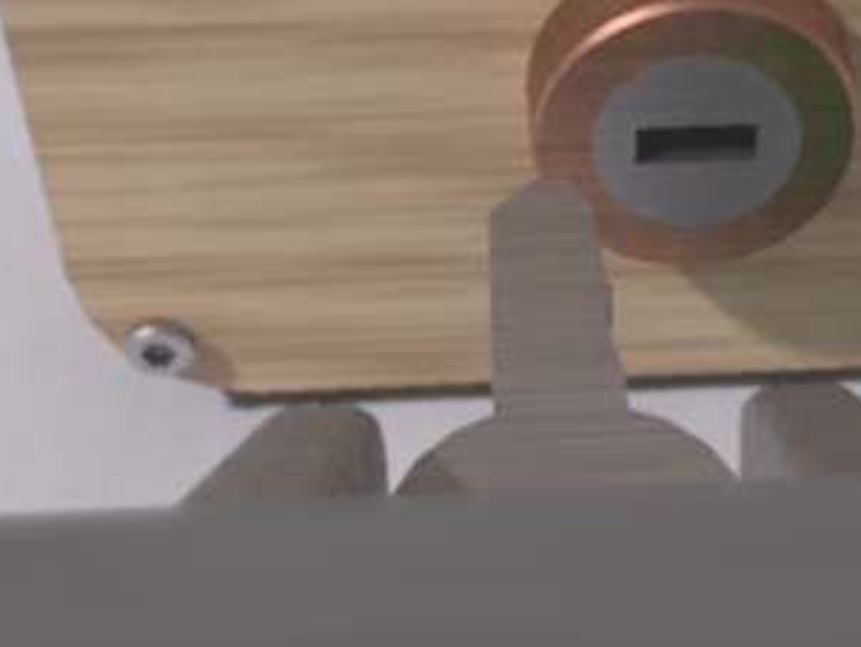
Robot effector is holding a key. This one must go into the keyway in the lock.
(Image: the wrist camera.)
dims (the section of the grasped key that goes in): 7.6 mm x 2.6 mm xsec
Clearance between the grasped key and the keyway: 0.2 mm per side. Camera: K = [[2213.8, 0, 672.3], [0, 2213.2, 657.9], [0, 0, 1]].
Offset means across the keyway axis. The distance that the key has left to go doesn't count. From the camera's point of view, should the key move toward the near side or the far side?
Toward the far side.
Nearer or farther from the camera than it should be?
nearer
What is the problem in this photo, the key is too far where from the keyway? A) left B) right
A
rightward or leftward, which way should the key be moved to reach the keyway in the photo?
rightward
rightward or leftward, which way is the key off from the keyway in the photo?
leftward
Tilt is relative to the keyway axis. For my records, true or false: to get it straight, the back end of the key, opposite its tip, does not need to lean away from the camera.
False
